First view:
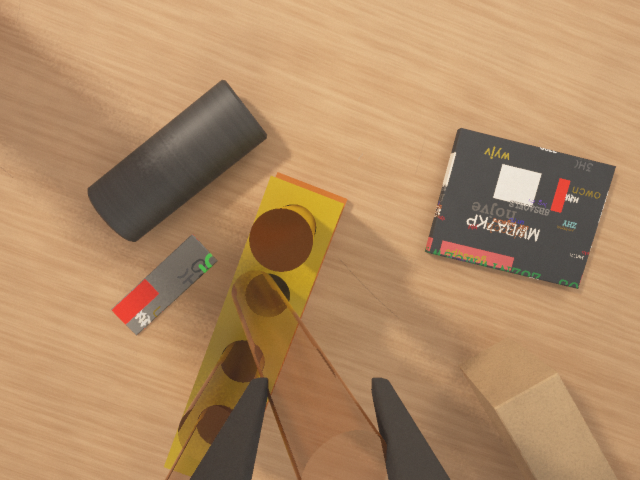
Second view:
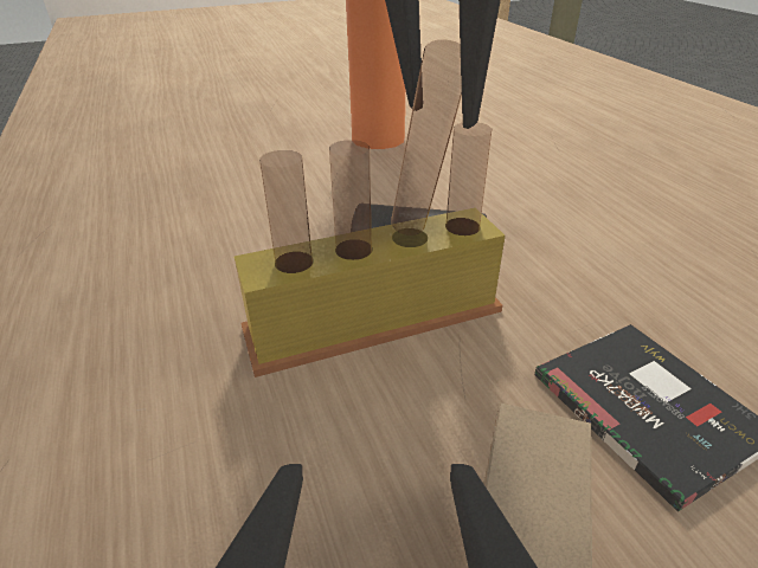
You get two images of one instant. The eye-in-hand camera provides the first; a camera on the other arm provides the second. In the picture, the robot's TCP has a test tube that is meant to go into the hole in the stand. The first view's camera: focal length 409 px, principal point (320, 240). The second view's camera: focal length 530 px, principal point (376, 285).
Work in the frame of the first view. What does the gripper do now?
Swing the test tube's back end 19.1° left and 8.2° toward the top of the picture, pivoting on its tip. Shift the test tube 4.5 mm right and 3.0 mm toward the bottom of the picture. Then push it straight in.
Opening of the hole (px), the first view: (267, 295)
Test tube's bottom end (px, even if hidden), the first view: (253, 290)
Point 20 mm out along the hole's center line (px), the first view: (260, 309)
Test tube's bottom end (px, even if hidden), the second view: (408, 223)
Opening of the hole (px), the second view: (409, 237)
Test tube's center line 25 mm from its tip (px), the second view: (416, 187)
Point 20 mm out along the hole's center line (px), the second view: (411, 200)
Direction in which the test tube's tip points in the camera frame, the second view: [-0.10, 0.54, 0.84]
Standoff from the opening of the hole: 4.9 mm
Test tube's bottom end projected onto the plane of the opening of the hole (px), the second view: (407, 231)
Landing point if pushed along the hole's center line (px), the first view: (255, 287)

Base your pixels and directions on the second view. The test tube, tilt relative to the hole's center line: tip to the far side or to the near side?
Far side
